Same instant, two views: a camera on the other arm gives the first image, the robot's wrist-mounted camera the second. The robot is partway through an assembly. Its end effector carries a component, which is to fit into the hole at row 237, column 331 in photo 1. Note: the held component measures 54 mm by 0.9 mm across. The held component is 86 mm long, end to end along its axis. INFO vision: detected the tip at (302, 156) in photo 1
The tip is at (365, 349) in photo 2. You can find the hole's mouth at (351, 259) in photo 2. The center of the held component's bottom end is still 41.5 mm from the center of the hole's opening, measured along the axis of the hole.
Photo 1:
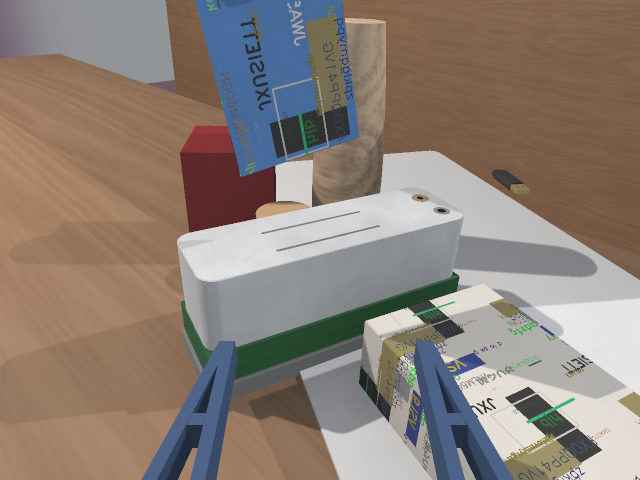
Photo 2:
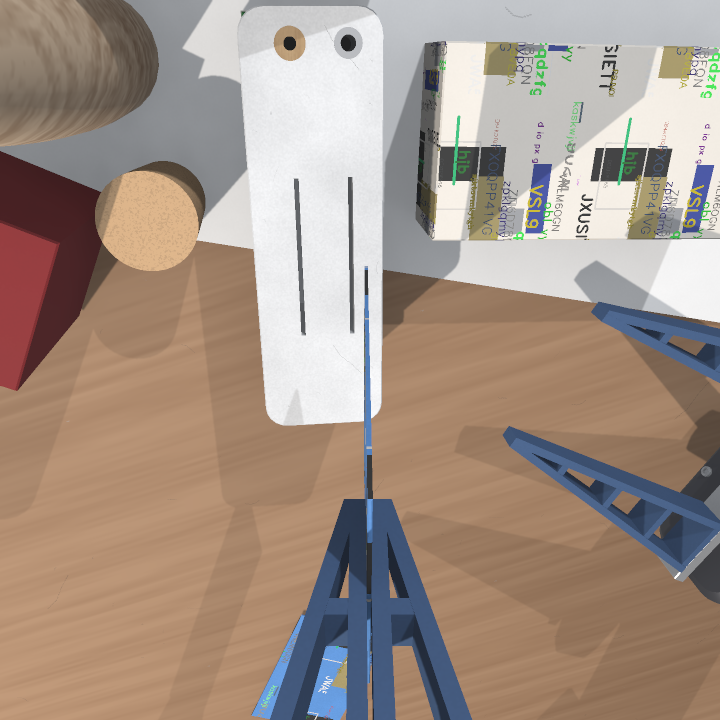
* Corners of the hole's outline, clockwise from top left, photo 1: (277, 249), (377, 225), (379, 226), (279, 251)
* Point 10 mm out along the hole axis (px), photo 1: (332, 218)
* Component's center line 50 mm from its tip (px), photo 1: (277, 21)
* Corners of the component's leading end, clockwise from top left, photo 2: (364, 270), (367, 270), (366, 417), (363, 417)
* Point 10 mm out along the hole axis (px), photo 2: (353, 267)
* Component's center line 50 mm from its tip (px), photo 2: (367, 467)
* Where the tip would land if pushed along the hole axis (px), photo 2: (353, 301)
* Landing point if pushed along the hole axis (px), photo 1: (301, 245)
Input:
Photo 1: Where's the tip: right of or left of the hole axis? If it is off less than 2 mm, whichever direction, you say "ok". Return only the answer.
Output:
Left
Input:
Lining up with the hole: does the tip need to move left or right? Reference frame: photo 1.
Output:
Right
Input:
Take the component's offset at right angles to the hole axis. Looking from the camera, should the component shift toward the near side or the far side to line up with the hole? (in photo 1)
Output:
Far side
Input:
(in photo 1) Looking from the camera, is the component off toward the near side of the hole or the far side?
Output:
Near side
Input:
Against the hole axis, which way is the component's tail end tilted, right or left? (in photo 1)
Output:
Left
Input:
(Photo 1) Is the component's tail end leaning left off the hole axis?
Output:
Yes
